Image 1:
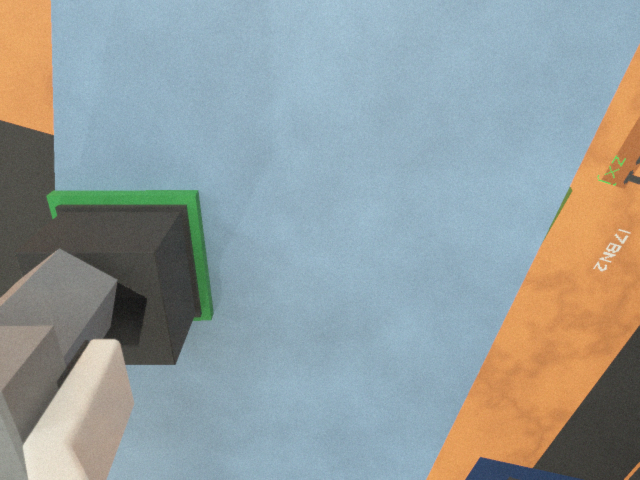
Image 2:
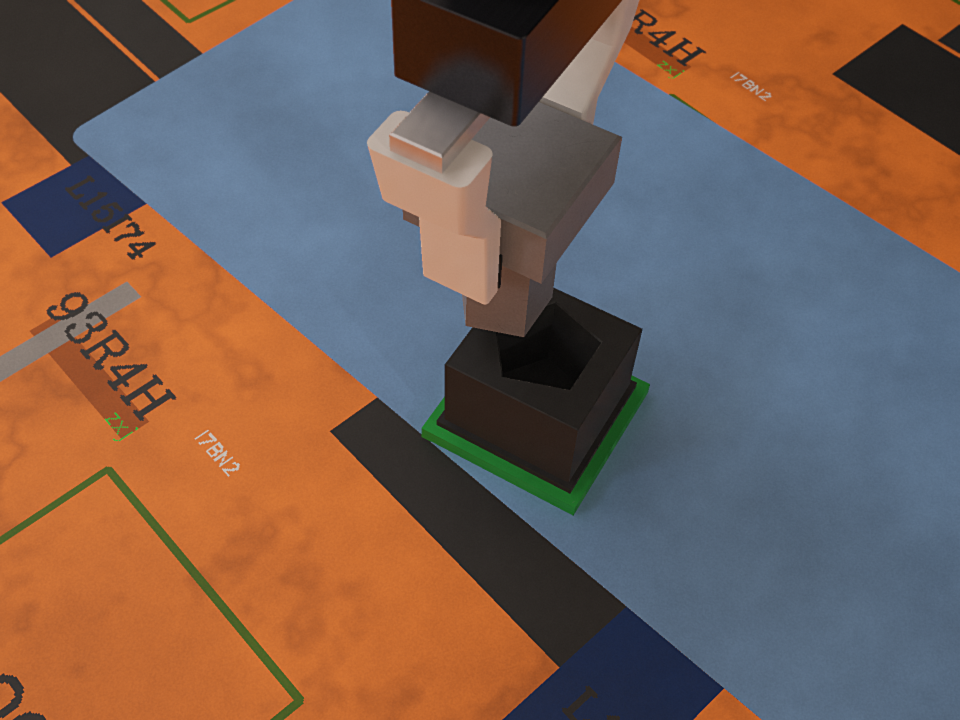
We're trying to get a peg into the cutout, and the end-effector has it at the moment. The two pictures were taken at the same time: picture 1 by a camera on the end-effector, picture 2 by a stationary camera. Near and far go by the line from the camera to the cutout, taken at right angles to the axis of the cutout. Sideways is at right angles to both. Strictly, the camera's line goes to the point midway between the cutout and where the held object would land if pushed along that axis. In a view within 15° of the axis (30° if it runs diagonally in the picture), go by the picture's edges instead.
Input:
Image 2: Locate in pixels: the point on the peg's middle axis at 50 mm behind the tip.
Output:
(510, 192)
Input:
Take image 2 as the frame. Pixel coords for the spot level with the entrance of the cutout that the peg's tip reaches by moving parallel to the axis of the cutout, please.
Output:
(501, 324)
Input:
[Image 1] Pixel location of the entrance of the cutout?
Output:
(99, 312)
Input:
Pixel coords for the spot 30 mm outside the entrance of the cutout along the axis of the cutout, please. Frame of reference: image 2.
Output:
(552, 288)
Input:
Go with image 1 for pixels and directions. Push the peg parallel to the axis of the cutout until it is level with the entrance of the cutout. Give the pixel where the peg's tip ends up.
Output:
(89, 272)
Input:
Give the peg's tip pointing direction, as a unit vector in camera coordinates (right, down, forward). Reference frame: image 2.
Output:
[-0.03, 0.58, 0.81]
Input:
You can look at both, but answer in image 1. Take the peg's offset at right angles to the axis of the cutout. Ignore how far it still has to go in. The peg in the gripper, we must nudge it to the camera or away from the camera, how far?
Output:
Away from the camera, 12.8 mm.
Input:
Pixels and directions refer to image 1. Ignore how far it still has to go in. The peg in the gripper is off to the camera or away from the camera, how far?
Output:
To the camera, 12.8 mm.
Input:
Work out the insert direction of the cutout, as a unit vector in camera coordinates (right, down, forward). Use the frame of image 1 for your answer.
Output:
[0.00, -0.45, 0.89]
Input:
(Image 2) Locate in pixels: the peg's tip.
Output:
(502, 300)
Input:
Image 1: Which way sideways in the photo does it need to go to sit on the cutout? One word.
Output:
right
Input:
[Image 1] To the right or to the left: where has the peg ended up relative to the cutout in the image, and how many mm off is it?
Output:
To the left, 10.8 mm
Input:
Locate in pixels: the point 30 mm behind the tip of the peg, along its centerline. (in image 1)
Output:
(19, 357)
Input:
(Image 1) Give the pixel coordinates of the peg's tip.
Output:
(71, 293)
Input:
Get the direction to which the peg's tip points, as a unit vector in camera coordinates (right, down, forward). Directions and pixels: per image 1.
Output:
[0.00, -0.46, 0.89]
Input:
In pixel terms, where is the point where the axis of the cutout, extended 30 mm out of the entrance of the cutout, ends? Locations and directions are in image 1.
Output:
(59, 371)
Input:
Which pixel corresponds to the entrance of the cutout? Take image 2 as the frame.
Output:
(545, 345)
